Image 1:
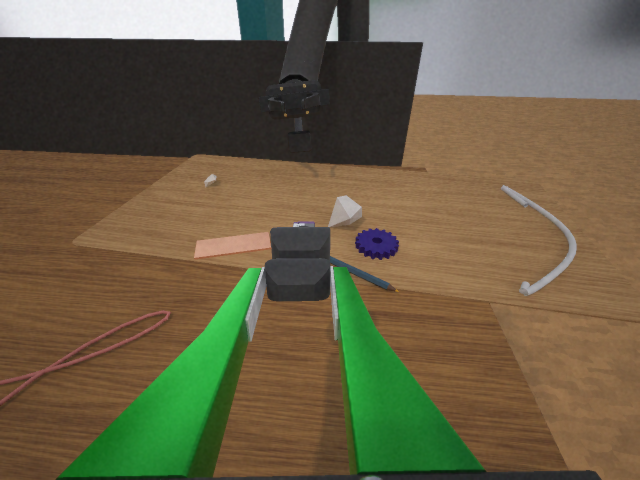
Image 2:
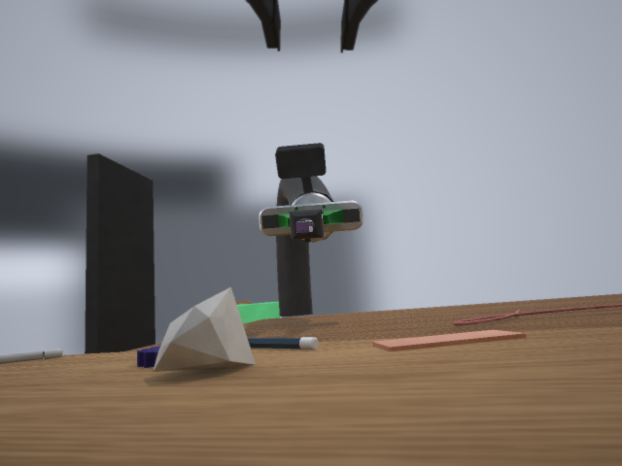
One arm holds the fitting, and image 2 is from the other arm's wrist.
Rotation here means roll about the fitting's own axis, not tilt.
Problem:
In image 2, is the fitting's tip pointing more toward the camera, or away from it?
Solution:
Toward

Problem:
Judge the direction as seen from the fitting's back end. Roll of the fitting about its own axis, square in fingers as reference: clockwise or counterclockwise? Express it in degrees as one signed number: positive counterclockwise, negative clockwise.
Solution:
0
